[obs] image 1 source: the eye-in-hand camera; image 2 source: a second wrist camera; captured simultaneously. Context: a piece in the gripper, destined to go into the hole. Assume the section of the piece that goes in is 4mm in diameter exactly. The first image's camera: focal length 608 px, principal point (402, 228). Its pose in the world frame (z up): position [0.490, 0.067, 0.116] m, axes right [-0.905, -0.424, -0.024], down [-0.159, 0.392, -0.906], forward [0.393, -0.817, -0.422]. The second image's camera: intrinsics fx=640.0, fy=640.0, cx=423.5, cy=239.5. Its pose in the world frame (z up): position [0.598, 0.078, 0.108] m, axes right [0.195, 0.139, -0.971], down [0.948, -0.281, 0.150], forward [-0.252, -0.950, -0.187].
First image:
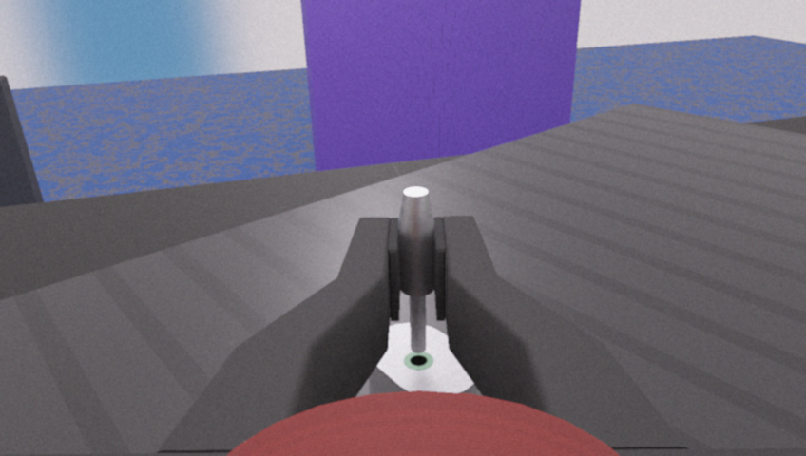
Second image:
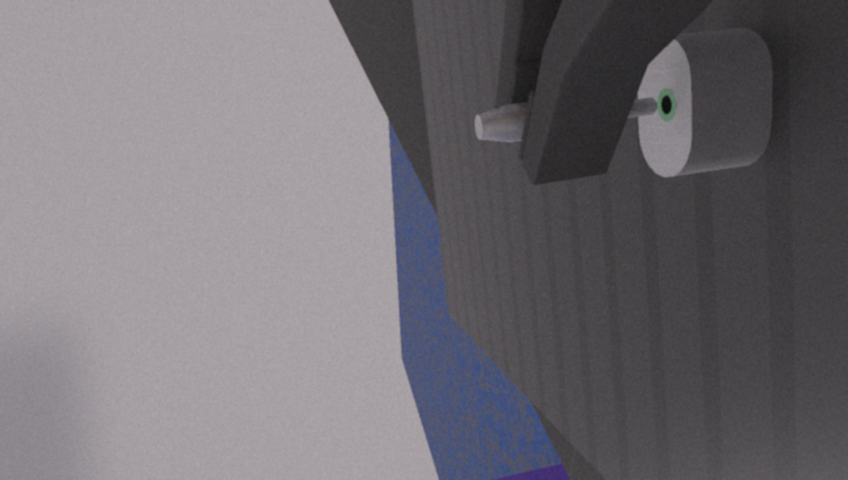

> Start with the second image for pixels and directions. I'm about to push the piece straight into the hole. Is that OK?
Yes. It's lined up and straight, so push it straight in.
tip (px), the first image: (418, 350)
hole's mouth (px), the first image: (418, 360)
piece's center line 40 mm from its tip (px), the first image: (416, 202)
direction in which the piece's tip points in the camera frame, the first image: [0.02, 0.91, 0.42]
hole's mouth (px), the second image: (666, 104)
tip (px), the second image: (653, 105)
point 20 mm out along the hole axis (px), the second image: (587, 114)
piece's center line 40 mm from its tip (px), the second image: (489, 125)
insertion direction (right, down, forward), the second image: [0.97, -0.15, 0.19]
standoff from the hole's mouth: 3 mm
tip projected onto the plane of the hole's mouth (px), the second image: (666, 104)
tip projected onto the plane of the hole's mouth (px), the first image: (418, 361)
